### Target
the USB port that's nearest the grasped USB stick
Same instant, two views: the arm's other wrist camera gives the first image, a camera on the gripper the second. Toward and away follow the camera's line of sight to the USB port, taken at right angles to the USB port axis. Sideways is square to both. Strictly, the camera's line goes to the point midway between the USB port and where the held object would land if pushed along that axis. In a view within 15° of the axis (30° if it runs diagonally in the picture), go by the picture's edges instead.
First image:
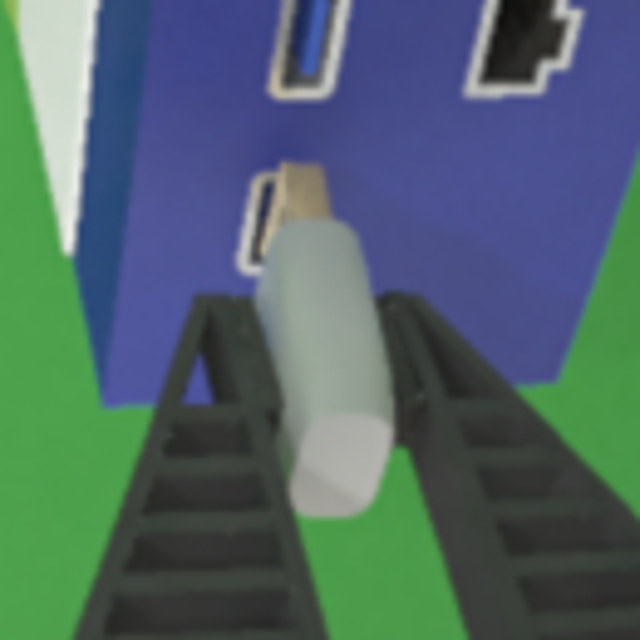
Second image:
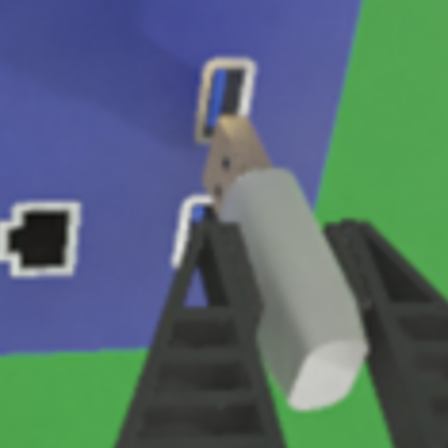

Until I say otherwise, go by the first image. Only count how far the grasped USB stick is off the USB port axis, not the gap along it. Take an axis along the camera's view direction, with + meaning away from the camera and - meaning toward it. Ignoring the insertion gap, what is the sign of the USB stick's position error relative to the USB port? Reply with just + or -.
-
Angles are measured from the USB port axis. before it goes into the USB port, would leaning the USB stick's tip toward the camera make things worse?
no
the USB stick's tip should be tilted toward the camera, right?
yes
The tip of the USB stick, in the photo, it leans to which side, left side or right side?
right
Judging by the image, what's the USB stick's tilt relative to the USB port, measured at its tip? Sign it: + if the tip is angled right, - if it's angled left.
5°
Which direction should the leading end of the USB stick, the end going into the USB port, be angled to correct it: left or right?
left
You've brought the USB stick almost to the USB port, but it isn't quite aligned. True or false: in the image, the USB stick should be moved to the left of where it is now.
True
